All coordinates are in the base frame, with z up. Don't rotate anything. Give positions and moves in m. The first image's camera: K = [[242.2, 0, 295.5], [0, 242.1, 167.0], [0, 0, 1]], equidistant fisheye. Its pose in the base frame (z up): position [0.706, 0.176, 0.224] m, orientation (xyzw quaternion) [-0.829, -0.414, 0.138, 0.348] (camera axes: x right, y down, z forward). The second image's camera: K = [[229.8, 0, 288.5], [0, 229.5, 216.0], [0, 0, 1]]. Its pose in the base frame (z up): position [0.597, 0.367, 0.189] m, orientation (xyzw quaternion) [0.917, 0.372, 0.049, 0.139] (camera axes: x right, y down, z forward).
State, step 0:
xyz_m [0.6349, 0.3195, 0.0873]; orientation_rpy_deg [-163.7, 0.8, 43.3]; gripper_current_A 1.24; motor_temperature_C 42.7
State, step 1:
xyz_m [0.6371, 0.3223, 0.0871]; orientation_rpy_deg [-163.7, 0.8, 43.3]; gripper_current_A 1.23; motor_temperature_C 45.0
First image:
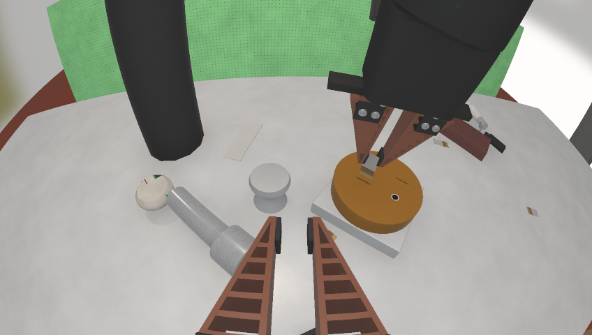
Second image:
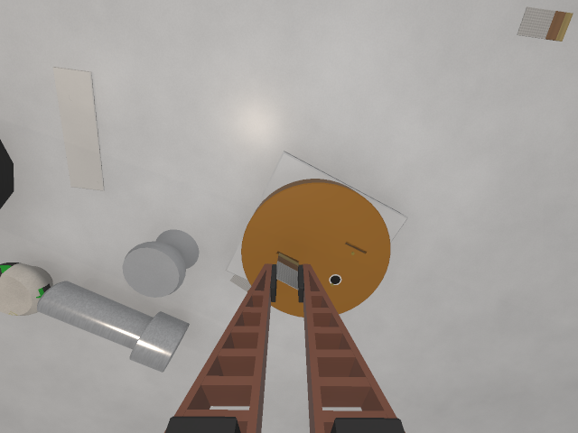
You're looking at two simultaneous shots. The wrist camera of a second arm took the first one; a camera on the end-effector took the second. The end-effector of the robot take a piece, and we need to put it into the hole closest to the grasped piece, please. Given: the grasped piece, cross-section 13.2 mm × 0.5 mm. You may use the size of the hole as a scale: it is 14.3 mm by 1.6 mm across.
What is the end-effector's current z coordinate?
0.0871
